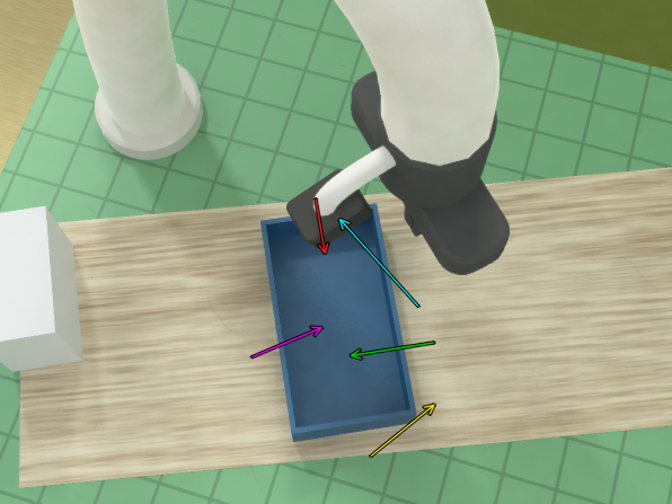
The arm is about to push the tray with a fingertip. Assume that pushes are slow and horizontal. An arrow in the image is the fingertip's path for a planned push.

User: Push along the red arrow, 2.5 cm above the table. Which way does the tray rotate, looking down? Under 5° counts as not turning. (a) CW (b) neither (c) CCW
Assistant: b
